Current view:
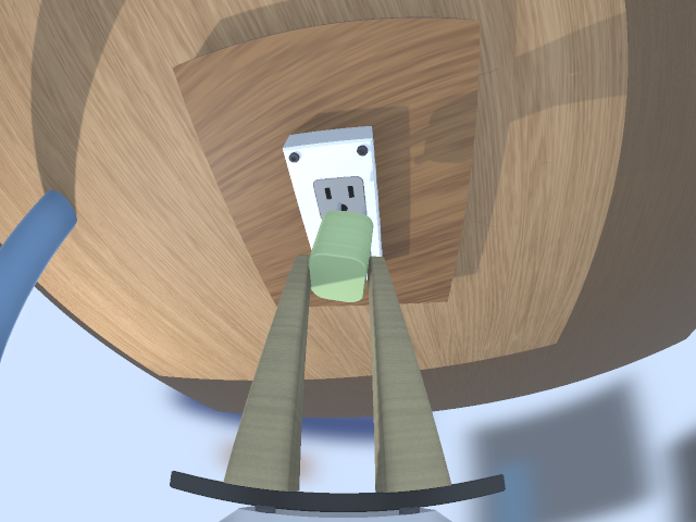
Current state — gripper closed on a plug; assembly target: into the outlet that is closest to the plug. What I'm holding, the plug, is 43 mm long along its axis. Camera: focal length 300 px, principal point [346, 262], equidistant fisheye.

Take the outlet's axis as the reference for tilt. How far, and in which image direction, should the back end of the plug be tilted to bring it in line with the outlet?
5.7° to the right
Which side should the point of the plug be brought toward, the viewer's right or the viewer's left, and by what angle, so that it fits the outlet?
The viewer's left, 5.7°
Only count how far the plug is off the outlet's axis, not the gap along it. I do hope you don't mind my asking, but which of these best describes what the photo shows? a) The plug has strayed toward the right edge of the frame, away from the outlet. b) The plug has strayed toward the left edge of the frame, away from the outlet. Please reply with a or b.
a
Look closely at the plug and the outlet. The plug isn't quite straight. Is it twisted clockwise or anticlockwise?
clockwise
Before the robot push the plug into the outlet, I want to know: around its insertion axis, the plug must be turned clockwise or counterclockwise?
Counterclockwise
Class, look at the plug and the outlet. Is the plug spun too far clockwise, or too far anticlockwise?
clockwise
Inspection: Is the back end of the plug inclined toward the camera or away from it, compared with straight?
The back end is inclined 1.6° away from the camera.
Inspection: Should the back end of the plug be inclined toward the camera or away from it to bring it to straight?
The back end should be inclined 1.6° toward the camera.
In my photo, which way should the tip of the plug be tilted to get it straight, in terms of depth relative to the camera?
Away from the camera
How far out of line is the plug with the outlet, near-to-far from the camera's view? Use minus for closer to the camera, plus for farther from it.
-1.5 mm
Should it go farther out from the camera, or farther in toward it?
Farther out from the camera, 1.5 mm.
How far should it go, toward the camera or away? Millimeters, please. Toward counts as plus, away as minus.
-1.5 mm
